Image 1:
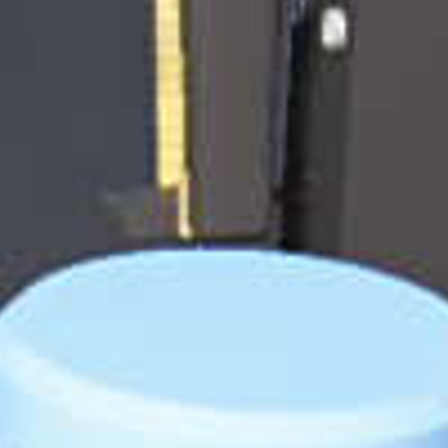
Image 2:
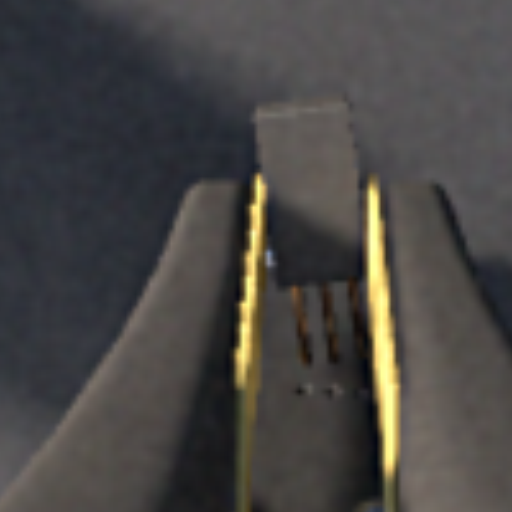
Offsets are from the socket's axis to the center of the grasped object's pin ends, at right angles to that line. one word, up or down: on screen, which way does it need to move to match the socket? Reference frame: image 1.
up

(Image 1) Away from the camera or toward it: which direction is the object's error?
Away from the camera.

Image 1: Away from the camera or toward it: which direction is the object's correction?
Toward the camera.

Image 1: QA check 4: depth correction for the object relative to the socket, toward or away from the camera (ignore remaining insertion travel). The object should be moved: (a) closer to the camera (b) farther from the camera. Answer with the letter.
a

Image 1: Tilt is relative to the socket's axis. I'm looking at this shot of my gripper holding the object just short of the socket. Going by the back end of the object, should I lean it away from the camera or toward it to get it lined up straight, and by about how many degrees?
Away from the camera, 6°

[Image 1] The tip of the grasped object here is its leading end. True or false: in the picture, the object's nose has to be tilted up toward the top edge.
False

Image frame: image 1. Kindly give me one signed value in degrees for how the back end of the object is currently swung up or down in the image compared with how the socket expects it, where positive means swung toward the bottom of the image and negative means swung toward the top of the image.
+5°

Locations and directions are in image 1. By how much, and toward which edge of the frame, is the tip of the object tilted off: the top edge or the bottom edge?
5° toward the top edge
